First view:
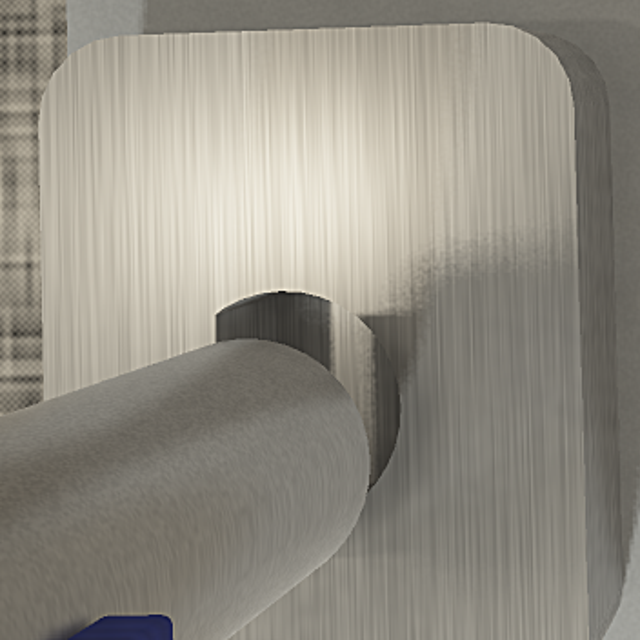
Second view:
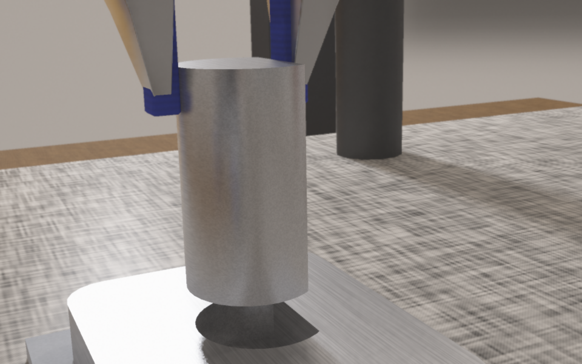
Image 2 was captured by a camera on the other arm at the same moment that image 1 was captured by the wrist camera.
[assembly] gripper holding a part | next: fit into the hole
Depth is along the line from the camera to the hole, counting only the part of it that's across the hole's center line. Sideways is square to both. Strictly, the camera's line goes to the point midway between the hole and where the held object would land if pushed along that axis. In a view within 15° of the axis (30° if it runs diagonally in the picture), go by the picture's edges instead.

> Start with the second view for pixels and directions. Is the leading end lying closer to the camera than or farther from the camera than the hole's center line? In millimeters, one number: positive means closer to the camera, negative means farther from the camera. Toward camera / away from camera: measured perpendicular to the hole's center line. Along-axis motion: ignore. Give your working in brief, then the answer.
The second view: leading end at (251, 279), hole at (261, 318)
The first view: leading end at (246, 464), hole at (283, 409)
Let g be the gap along the axis, d the offset away from the second view's camera, and s the offset to the right in the second view
s ≈ -2.1 mm
In the second view it looks 9.4 mm out along the axis: 0.91 g + 0.42 d = 9.4
In the first view it looks 4.2 mm across the axis (down is positive): 0.68 d - 0.73 s = 4.2
Solving: g = 8.5 mm, d = 3.9 mm
Final answer: -3.9
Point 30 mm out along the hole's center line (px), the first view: (110, 494)
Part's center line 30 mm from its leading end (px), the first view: (46, 573)
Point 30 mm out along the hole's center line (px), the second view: (257, 200)
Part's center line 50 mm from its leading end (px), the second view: (244, 77)
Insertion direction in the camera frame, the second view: [0.02, 0.97, 0.24]
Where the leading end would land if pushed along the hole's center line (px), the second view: (252, 311)
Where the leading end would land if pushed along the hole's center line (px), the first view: (287, 442)
